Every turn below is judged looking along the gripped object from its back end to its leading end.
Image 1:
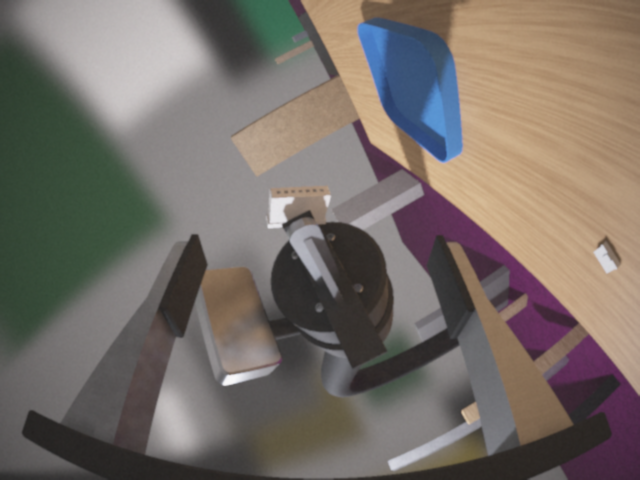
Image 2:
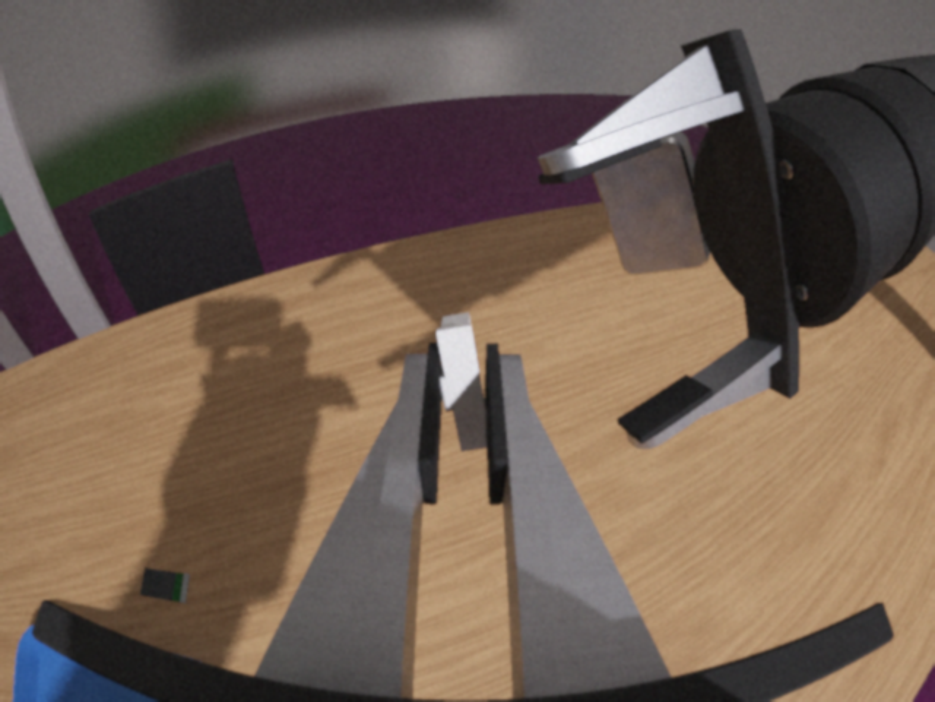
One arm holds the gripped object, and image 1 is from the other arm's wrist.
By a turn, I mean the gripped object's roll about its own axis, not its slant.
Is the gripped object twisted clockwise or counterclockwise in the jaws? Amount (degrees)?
Counterclockwise, 10°

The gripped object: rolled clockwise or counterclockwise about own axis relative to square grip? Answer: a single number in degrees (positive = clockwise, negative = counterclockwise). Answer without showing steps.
-10
